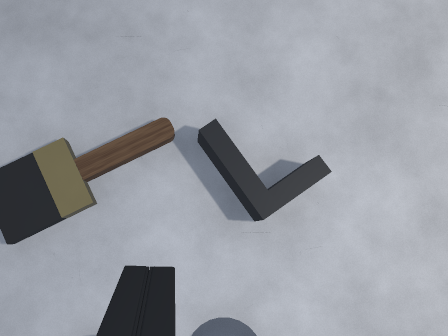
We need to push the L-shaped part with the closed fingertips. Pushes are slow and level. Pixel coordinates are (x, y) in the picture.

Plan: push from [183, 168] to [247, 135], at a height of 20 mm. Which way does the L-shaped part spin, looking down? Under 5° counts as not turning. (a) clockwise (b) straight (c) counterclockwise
a

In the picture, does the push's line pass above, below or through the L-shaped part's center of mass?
Above it

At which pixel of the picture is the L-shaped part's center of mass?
[256, 176]
